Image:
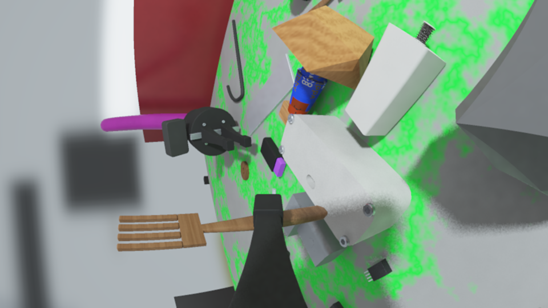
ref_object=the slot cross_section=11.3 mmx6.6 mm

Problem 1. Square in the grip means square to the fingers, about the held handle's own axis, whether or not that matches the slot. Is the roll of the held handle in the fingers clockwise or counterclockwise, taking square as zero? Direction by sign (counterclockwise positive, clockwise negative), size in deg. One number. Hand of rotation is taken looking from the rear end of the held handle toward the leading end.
-16.4

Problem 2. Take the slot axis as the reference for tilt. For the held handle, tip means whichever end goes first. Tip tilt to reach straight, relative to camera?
5.0° toward the camera.

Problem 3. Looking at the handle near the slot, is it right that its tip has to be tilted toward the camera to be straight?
Yes

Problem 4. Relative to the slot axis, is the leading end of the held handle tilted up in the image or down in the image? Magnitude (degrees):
3.2° down

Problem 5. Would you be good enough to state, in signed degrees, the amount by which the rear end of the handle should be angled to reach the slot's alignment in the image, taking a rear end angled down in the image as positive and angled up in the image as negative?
+3.2°

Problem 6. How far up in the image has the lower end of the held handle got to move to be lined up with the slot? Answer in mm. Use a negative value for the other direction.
20

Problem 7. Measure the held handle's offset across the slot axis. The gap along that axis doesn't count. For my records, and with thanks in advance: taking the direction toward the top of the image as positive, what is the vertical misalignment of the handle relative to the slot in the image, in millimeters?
-20 mm

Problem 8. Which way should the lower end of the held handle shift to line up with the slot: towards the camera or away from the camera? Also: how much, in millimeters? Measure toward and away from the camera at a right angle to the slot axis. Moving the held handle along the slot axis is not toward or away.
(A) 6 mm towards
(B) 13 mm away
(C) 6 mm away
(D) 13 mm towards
B

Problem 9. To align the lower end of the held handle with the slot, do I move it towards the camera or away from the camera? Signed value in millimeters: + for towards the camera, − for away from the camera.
-13

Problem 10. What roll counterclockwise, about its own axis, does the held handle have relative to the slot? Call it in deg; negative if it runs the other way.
7.5

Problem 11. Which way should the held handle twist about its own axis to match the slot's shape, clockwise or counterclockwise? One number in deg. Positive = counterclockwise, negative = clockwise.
-7.5
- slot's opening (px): [310, 181]
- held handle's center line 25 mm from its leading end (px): [290, 217]
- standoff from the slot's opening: 3 mm
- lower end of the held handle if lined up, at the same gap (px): [306, 182]
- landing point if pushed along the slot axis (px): [328, 210]
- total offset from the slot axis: 24 mm
